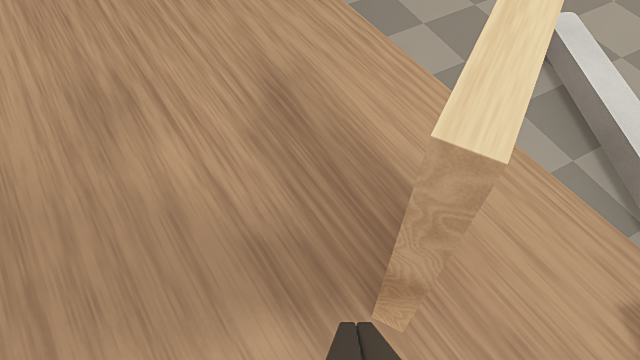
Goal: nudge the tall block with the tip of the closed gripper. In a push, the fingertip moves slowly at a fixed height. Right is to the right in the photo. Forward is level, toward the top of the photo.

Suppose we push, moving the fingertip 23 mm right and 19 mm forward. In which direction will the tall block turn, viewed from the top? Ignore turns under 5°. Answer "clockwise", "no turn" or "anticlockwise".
anticlockwise

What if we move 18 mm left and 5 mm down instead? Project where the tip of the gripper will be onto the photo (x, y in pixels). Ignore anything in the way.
(302, 340)

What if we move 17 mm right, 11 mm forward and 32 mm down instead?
(390, 326)
